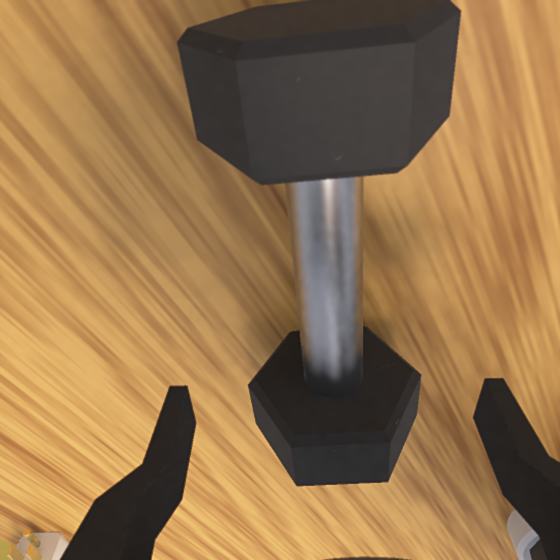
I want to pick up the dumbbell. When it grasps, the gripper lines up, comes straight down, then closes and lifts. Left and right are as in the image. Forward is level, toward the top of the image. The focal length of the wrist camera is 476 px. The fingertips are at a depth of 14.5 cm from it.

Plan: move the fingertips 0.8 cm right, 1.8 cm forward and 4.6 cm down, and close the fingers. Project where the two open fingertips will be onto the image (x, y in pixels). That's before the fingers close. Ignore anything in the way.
[229, 272] and [471, 264]

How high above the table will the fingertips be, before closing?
2.6 cm

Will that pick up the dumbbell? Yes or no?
Yes

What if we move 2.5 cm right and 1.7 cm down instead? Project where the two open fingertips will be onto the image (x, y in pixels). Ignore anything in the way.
[275, 365] and [538, 358]

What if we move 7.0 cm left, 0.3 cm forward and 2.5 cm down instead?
[2, 341] and [250, 334]
